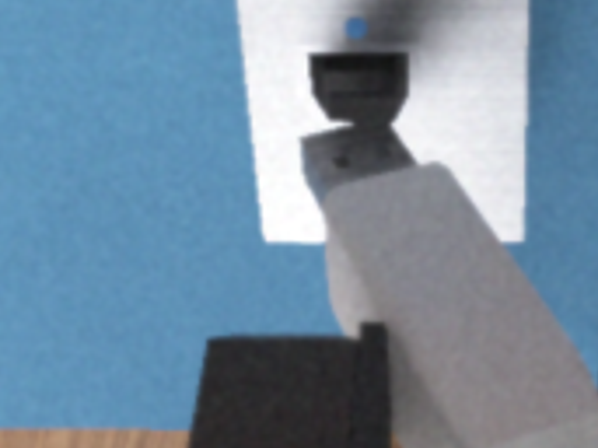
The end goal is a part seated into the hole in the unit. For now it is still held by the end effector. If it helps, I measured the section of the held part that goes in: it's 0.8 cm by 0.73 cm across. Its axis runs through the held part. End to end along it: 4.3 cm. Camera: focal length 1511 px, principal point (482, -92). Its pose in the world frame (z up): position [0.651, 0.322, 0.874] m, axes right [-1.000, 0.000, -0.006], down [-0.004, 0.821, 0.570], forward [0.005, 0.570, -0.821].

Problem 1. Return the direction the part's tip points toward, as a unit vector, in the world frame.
[0.38, 0.18, -0.90]
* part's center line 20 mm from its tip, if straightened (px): (323, 343)
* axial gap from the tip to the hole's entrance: 3 mm
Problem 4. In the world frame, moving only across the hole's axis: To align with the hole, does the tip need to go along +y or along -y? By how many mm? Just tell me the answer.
6 mm -y
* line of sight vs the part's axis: 36°
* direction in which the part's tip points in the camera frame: [-0.38, -0.37, 0.85]
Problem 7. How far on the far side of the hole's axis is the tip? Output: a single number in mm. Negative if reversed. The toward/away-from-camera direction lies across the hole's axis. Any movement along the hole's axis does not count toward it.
6
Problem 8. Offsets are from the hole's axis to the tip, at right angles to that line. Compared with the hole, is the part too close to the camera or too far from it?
Too far
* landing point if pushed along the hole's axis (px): (346, 138)
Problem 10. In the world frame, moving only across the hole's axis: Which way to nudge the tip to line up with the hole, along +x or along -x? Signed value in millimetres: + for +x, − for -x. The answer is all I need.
-1
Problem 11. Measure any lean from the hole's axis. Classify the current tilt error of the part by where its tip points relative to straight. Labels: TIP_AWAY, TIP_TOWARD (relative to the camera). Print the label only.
TIP_AWAY
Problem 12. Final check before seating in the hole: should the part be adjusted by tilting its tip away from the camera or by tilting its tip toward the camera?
It should be adjusted by tilting its tip 14° toward the camera.
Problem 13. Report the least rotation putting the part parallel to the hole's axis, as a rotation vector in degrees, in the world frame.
[-11, 23, 0]
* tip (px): (344, 159)
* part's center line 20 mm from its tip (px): (423, 292)
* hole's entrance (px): (359, 87)
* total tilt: 25°
